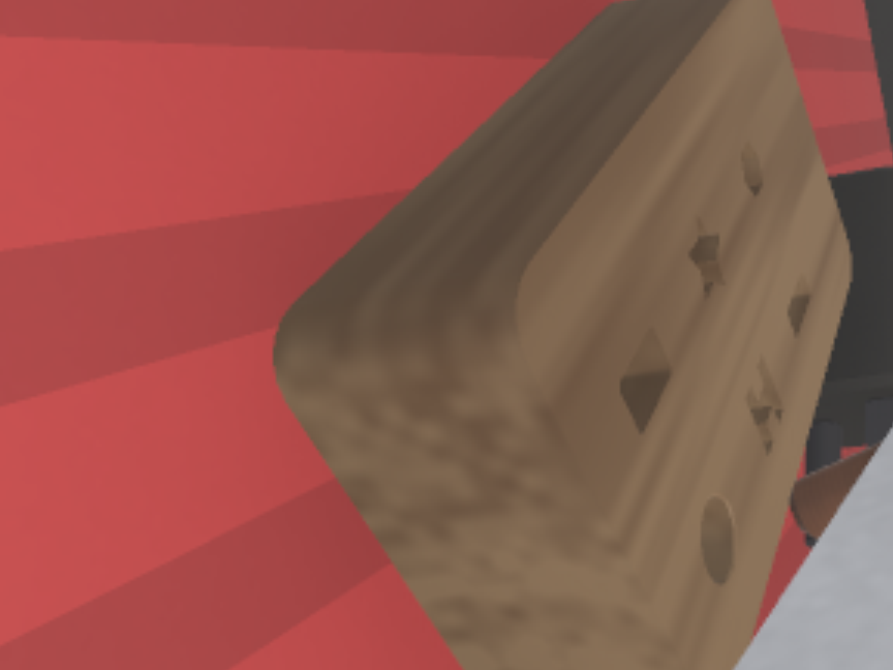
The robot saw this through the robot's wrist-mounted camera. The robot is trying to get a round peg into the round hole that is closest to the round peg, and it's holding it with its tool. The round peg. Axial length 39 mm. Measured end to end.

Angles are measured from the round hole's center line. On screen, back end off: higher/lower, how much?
Higher, 16°
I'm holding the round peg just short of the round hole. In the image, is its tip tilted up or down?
Down
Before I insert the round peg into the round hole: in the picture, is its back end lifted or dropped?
Lifted
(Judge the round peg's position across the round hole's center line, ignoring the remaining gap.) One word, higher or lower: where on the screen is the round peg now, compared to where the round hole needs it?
higher
